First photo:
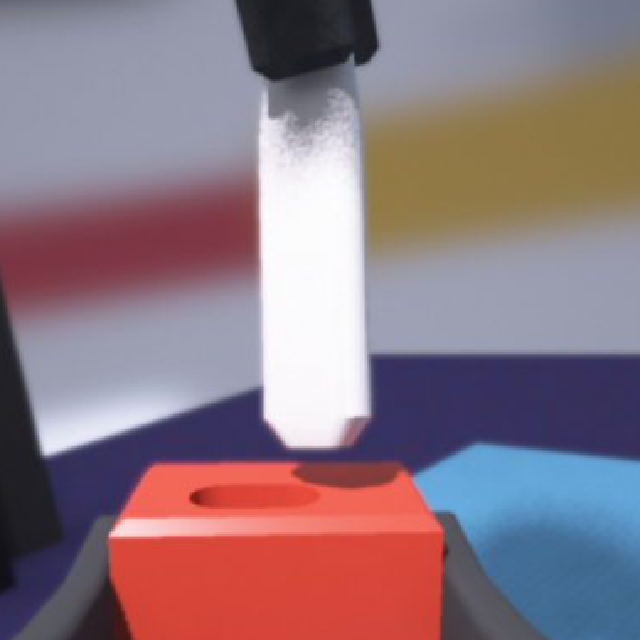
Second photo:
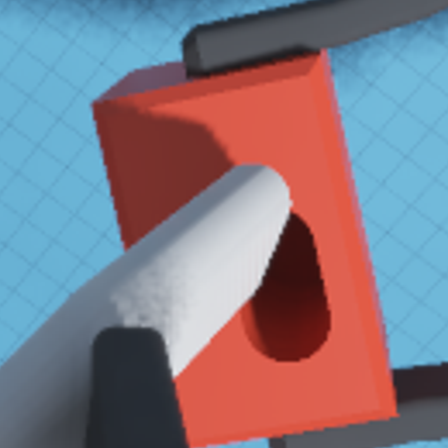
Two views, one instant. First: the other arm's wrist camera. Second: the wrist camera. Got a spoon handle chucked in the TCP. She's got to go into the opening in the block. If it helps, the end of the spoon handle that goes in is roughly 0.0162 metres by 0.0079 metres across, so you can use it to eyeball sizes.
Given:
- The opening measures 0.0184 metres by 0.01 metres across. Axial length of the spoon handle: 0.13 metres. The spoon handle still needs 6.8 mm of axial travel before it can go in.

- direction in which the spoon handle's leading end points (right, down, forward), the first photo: [0.03, 1.00, -0.07]
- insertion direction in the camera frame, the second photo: [0.16, -0.12, 0.98]
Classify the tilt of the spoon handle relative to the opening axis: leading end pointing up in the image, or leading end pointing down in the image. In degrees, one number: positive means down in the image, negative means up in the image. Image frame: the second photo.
-4
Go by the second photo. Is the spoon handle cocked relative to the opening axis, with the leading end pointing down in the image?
no
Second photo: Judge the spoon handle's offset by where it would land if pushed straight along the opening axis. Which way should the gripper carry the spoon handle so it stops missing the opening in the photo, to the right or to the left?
It should carry it to the right.
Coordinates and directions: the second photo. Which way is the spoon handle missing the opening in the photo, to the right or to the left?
It's missing it to the left.
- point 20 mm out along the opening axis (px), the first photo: (253, 354)
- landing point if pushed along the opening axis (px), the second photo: (254, 210)
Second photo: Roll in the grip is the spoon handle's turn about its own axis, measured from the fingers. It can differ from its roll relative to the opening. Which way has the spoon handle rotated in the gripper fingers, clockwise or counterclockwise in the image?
Clockwise
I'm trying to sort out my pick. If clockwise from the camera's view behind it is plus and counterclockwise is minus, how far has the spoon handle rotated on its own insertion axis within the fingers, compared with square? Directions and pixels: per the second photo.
17°
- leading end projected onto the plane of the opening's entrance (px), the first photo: (317, 492)
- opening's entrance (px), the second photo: (278, 284)
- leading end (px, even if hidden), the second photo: (251, 223)
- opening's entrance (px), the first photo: (254, 495)
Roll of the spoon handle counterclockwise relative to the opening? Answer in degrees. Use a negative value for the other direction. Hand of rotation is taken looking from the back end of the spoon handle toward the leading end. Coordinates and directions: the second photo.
-35
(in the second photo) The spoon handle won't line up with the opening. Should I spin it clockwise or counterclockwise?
Spin it 35° counterclockwise.
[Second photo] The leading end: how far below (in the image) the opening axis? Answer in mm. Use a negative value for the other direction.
-8.5
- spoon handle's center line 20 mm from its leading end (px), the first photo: (314, 305)
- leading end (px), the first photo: (317, 446)
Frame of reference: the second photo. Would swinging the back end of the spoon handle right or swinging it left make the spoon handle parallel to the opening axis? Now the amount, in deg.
right, 14 deg
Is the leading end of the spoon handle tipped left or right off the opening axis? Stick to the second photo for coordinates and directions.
right
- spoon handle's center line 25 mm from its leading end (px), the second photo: (172, 295)
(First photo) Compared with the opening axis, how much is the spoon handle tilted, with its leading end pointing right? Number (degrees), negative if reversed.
1
